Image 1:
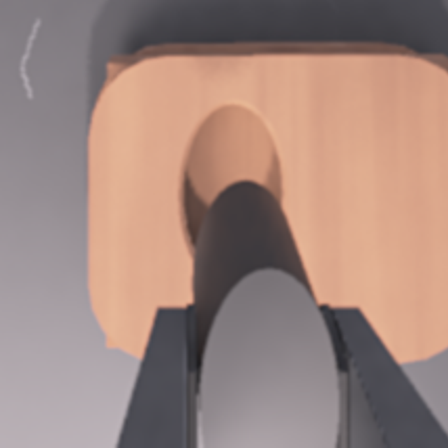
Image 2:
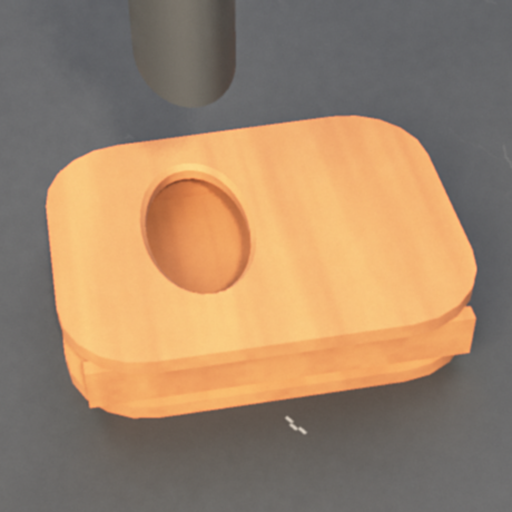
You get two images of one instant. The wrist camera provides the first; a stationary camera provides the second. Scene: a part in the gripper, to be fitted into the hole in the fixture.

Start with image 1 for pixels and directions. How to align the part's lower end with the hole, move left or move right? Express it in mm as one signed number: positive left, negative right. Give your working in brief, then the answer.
Leading end at (245, 283), hole at (233, 195)
Gap along the axis ≈ 41.8 mm
Pushed straight in, it lands at (229, 200)
Its miss has a component of 5.5 px left
Scale that way ≈ 5.03 px/mm
Offset = 5.5 / 5.03 = 1.1 mm
Answer: -1.1

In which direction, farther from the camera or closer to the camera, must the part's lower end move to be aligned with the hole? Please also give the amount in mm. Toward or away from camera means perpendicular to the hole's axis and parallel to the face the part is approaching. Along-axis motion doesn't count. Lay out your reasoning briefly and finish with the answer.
Image 1: leading end at (245, 283), hole at (233, 195)
Image 2: leading end at (183, 49), hole at (197, 225)
Let g be the gap along the axis, d the offset away from image 1's camera, and s the offset to the right in image 1
s ≈ -1.1 mm
In image 1 it looks 13.2 mm out along the axis: 0.3 g + 0.95 d + 0.01 s = 13.2
In image 2 it looks 29.7 mm out along the axis: 0.73 g - 0.65 d + 0.22 s = 29.7
Solving: g = 41.7 mm, d = 0.7 mm
Answer: Closer, 0.7 mm
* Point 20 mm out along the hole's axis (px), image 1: (241, 229)
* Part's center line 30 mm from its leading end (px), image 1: (264, 376)
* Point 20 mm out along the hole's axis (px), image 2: (193, 145)
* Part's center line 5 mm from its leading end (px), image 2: (182, 24)
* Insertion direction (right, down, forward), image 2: [0.06, 0.70, 0.71]
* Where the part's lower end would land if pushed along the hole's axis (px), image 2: (193, 229)
